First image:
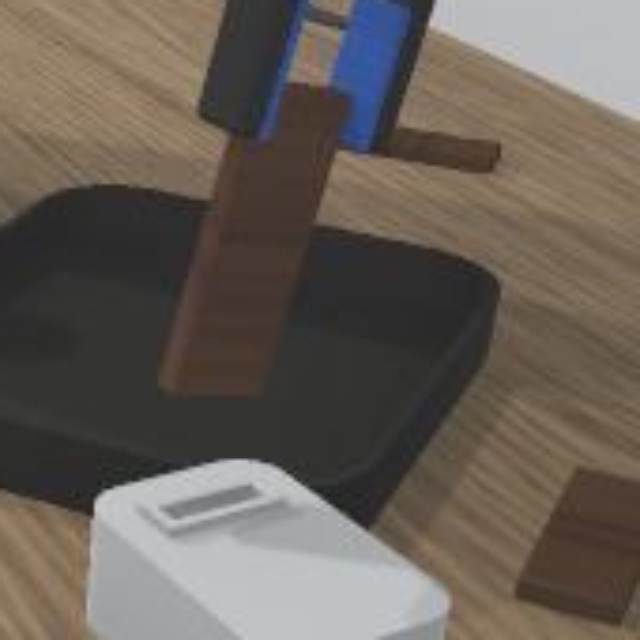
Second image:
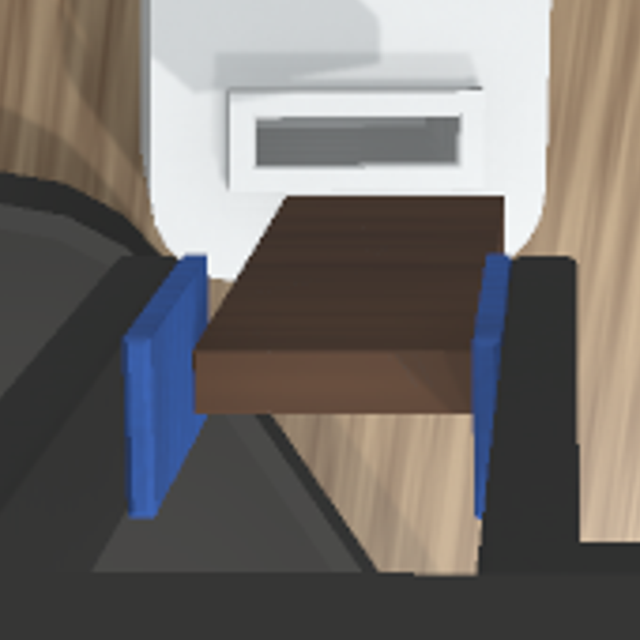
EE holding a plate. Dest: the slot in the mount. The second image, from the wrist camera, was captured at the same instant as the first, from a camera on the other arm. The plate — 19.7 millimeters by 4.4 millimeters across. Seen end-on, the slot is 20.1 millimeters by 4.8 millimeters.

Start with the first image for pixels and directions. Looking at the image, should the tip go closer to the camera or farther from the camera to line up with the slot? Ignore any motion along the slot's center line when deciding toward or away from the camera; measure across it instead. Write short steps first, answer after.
The first image: tip at [209, 390], slot at [213, 500]
The second image: tip at [396, 218], slot at [358, 141]
Let g be the gap along the axis, d the offset away from the first image's camera, and s the offset to the right in the first image
s ≈ -2.8 mm
In the first image it looks 18.6 mm out along the axis: 0.87 g + 0.48 d = 18.6
In the second image it looks -1.2 mm across the axis (right is positive): -0.96 d - 0.29 s = -1.2
Solving: g = 20.2 mm, d = 2.1 mm
=> Closer
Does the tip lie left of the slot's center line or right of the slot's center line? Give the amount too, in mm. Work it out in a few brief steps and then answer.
Tip at [209, 390], slot at [213, 500]
Gap along the axis ≈ 20.1 mm
Pushed straight in, it lands at [198, 492]
Its miss has a component of 15.9 px left
Scale that way ≈ 5.71 px/mm
Offset = 15.9 / 5.71 = 2.8 mm
=> 2.8 mm left
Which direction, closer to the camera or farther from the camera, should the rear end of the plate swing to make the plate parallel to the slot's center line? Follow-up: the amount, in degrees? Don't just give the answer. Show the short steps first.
If it were straight, the plate would be seen about 64° from end-on
It's seen about 72° from end-on
Its rear end leans 72 - 64 = 8° farther from the camera, so its tip points closer to the camera
=> 8° closer
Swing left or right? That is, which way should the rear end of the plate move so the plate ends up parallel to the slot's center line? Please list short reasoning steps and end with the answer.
Tip at [209, 390]
50 mm back along its center line: [295, 101]
If it were straight, that would be at [240, 101]
The difference has a component of 55.2 px right
At about 6.38 px/mm, that's 55.2 / 6.38 = 8.7 mm
Its rear end leans asin(8.7 / 50) = 10° that way, so its tip points left
=> Left
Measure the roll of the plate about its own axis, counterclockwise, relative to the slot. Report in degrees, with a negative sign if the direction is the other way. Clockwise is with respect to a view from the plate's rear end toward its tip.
2
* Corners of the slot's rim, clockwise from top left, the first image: [158, 506], [251, 482], [267, 494], [173, 519]
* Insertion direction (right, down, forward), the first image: [-0.05, 0.85, 0.52]
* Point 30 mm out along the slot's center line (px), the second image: [402, 205]
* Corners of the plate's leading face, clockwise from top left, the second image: [286, 194], [505, 194], [505, 242], [287, 242]
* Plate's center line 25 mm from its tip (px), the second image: [372, 285]
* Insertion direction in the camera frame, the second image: [-0.20, -0.16, 0.97]
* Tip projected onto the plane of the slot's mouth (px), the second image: [366, 174]
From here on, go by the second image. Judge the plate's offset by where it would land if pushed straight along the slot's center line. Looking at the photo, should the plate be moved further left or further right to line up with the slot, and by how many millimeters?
Further left, 0.8 mm
